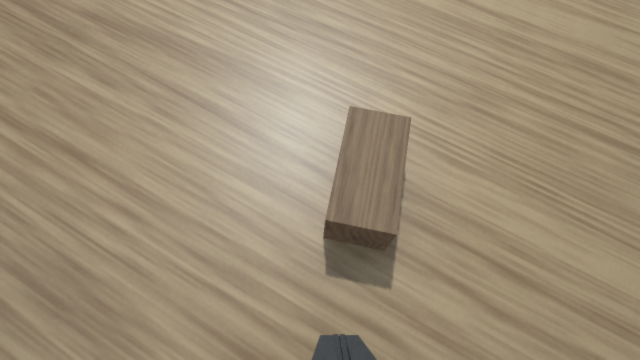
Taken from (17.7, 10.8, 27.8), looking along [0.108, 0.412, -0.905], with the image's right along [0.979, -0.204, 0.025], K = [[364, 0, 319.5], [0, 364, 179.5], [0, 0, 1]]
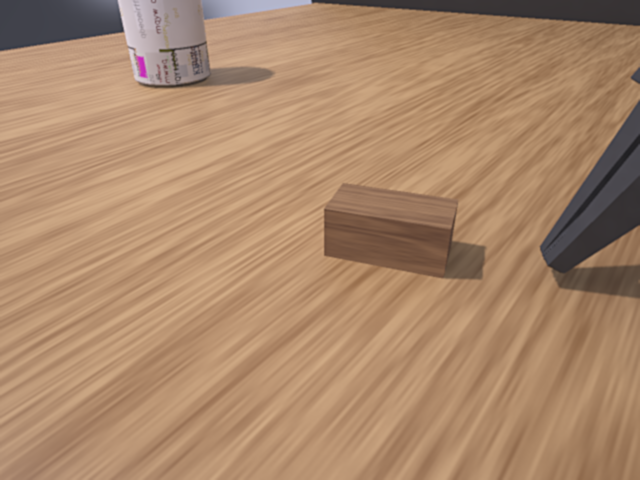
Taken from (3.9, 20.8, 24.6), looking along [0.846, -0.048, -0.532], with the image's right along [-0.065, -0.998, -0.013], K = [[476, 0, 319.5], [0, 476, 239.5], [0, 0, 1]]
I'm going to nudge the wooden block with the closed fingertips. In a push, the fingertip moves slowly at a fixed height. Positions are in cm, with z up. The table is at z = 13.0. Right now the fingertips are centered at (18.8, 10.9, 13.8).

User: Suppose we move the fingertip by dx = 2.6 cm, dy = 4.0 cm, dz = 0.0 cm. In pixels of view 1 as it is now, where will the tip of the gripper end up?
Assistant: (379, 223)

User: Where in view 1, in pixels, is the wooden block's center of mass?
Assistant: (366, 177)

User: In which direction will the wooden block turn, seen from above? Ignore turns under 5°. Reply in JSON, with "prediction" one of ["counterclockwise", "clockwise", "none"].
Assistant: {"prediction": "counterclockwise"}
